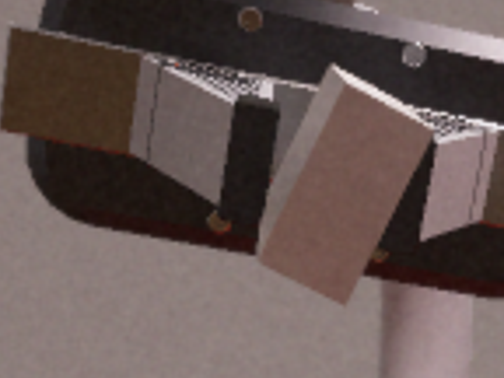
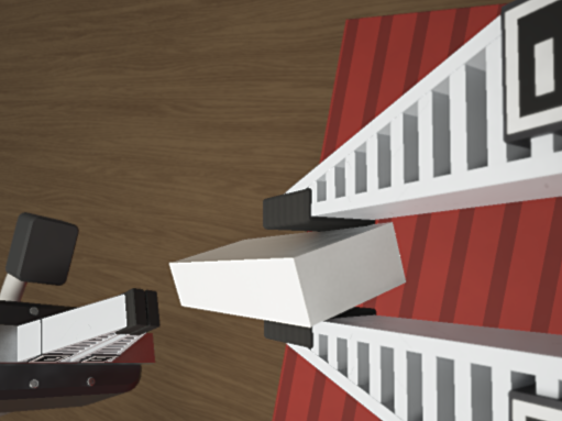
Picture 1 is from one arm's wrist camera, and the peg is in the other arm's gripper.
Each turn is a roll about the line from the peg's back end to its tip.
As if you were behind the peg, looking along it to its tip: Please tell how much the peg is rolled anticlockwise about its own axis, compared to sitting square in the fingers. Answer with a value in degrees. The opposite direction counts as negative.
17

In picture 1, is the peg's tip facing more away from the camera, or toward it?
Toward

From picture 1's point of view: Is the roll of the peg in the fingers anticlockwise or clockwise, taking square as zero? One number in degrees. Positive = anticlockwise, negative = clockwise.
-17

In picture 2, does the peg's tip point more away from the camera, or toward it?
Away

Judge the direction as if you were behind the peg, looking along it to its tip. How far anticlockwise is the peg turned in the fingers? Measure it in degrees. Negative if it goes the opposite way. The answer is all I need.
17
